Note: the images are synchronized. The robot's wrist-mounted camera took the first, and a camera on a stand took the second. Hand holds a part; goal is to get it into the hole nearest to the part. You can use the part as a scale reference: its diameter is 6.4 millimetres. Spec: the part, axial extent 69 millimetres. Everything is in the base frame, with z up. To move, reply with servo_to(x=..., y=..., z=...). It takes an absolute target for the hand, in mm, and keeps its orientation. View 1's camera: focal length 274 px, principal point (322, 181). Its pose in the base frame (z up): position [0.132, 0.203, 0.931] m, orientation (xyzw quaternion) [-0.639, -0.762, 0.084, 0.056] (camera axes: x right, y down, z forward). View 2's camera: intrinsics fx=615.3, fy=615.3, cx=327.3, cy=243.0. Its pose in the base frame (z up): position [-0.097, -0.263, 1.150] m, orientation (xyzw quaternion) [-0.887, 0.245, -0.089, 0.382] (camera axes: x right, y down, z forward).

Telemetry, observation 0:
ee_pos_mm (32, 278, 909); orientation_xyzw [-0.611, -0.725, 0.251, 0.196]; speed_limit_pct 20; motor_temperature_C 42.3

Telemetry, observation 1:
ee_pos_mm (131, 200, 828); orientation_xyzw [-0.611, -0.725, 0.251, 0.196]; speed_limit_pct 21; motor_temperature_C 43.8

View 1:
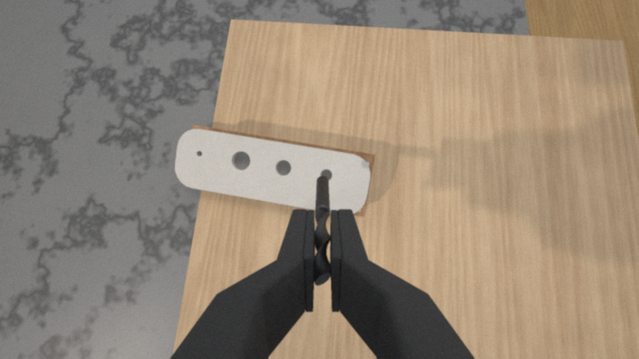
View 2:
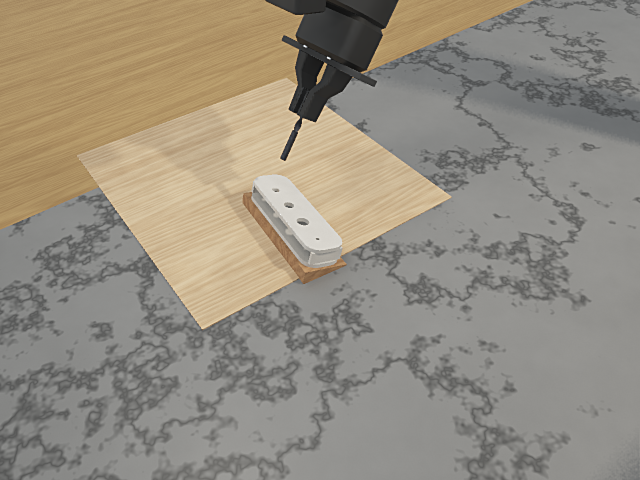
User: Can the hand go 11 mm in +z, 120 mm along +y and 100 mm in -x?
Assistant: servo_to(x=31, y=320, z=839)
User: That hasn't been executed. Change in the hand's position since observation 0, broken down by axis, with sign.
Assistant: (99, -78, -81)
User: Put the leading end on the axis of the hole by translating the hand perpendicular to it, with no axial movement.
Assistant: servo_to(x=130, y=200, z=828)
